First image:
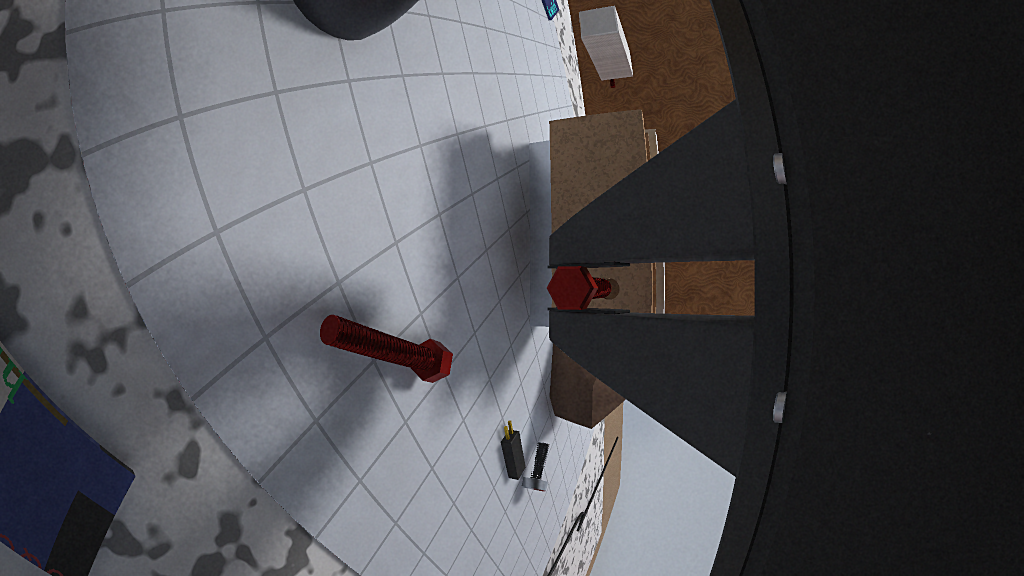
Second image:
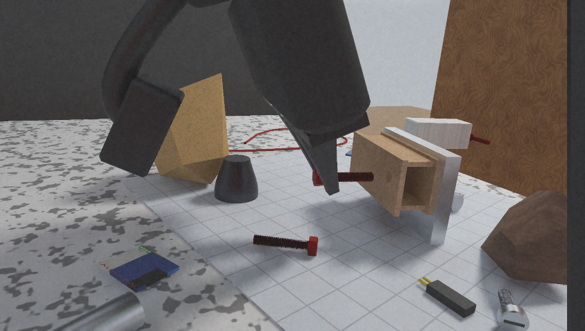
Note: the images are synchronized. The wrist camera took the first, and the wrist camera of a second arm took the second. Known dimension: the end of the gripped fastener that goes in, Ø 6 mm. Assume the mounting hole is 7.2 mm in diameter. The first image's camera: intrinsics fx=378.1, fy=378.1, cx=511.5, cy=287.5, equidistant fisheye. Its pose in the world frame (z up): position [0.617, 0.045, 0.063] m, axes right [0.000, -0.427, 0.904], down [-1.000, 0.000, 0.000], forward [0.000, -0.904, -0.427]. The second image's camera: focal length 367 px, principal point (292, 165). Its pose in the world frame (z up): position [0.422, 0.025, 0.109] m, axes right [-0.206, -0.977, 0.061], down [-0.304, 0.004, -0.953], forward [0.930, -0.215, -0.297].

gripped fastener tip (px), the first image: (602, 288)
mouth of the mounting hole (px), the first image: (609, 288)
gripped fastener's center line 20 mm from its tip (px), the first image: (587, 288)
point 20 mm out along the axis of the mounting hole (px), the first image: (596, 289)
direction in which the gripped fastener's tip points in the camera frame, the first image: [0.43, 0.00, 0.90]
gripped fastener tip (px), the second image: (372, 176)
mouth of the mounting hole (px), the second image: (388, 176)
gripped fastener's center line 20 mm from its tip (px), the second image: (340, 177)
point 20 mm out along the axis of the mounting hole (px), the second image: (357, 177)
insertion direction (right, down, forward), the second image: [0.98, 0.00, 0.21]
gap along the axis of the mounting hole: 10.8 mm
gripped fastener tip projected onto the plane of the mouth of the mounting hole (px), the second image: (388, 176)
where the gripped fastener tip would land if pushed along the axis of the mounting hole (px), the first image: (609, 288)
